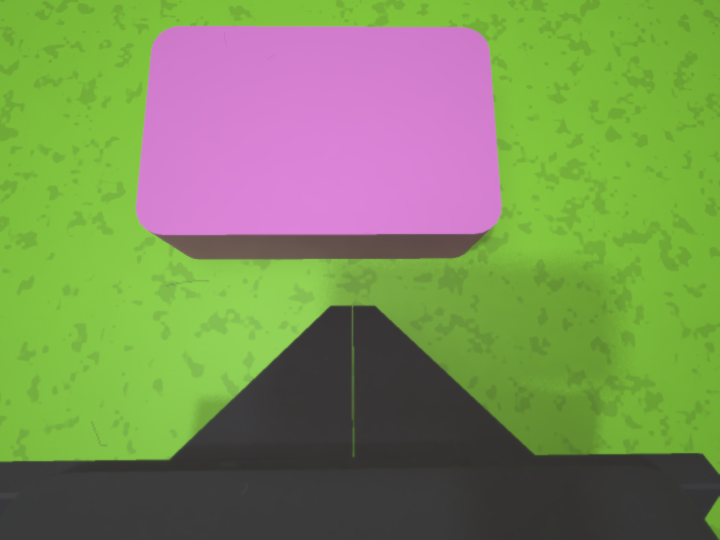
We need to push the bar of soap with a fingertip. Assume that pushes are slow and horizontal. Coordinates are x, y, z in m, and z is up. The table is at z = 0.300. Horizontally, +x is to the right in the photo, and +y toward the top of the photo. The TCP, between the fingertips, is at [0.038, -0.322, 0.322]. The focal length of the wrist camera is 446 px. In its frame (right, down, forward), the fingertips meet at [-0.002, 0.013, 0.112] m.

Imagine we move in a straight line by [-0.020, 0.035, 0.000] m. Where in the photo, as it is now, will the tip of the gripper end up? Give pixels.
[278, 191]

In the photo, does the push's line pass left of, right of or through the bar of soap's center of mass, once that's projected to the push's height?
Left of it

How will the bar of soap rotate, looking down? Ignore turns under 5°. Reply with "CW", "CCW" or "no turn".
CW

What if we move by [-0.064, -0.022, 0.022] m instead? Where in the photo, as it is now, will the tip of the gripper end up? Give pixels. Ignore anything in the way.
[16, 430]

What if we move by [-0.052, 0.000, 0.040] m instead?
[30, 301]

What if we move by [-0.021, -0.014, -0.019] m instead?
[280, 378]

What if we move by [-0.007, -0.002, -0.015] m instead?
[328, 333]

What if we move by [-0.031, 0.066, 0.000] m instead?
[243, 87]
